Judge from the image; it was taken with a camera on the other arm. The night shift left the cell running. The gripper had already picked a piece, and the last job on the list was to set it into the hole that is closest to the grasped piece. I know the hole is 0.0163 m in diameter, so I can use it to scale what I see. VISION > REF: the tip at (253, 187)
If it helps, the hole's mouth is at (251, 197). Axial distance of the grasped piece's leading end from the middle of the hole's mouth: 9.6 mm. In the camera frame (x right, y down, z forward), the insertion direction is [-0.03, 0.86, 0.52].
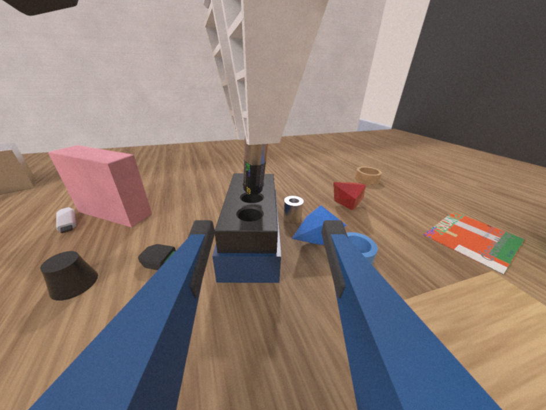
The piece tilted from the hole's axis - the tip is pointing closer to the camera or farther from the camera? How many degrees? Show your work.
If it were straight, the piece would be seen about 63° from end-on
It's seen about 44° from end-on
Its rear end leans 63 - 44 = 19° closer to the camera, so its tip points farther from the camera
So: 19° farther
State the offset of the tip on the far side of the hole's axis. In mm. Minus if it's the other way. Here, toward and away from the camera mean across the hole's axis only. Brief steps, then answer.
Tip at (253, 187), hole at (251, 197)
Gap along the axis ≈ 9.6 mm
Pushed straight in, it lands at (253, 199)
Its miss has a component of 2.3 px closer to the camera
Scale that way ≈ 0.64 px/mm
Offset = 2.3 / 0.64 = 3.6 mm
So: -3.6
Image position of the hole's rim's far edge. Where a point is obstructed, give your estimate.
(251, 192)
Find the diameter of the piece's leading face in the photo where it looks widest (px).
19
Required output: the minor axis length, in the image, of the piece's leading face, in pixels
14
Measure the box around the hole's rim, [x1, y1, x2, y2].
[241, 192, 262, 202]
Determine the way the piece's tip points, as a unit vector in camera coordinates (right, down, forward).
[-0.12, 0.64, 0.76]
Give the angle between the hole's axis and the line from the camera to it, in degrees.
61
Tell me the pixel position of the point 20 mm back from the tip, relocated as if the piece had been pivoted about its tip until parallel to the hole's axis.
(252, 161)
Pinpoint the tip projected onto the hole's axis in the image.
(251, 185)
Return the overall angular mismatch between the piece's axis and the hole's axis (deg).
20
